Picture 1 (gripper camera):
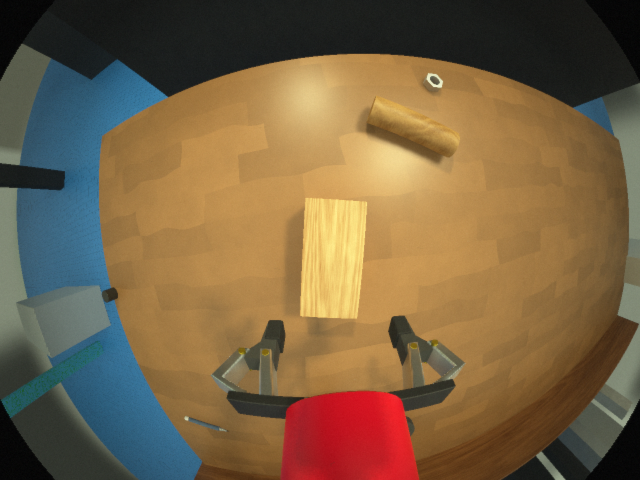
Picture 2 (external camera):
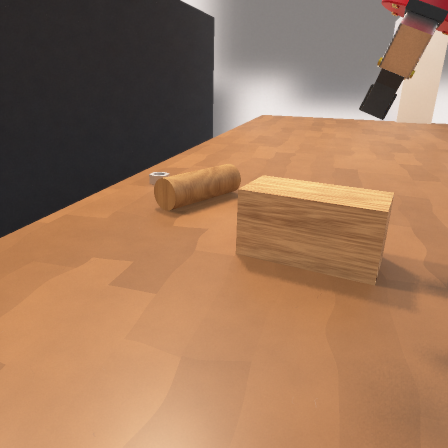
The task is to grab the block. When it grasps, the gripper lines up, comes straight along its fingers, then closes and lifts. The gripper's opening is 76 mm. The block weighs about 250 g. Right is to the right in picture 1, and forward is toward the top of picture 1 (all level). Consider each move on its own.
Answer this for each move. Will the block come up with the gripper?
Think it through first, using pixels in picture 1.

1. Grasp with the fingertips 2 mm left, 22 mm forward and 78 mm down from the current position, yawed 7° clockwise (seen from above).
Open fingertips: (294, 269) and (367, 275)
Their height above the table: 50 mm
Way in: clear.
The fingers overlap it by 14 mm from their tips.
Width at the pads: 59 mm
Once gripped, the pads press on it head-on.
Weight: about 250 g
Center of mass: (331, 256)
The pads can hold that.
Answer: Yes

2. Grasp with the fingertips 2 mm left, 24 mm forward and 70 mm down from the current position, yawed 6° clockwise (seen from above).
Open fingertips: (293, 269) and (369, 274)
Their height above the table: 57 mm
Way in: clear.
The fingers overlap it by 5 mm from their tips.
Width at the pads: 58 mm
Once gripped, the pads press on it head-on.
Weight: about 250 g
Center of mass: (331, 256)
The pads can hold that.
Answer: Yes

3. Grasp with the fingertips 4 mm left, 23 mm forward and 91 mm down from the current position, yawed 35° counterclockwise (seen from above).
Open fingertips: (300, 288) and (357, 247)
Their height above the table: 37 mm
Way in: a finger hits the block at (302, 312).
Answer: No

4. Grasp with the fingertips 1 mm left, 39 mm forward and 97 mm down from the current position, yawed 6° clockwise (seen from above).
Open fingertips: (296, 250) and (364, 256)
Their height above the table: 30 mm
Way in: clear.
The fingers overlap it by 34 mm from their tips.
Width at the pads: 58 mm
Once gripped, the pads press on it head-on.
Weight: about 250 g
Center of mass: (331, 256)
The pads can hold that.
Answer: Yes

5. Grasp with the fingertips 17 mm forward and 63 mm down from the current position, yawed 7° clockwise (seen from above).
Open fingertips: (293, 277) and (371, 284)
Their height above the table: 65 mm
Way in: clear.
Between the pads: nothing. They close 2 mm short of it.
Answer: No
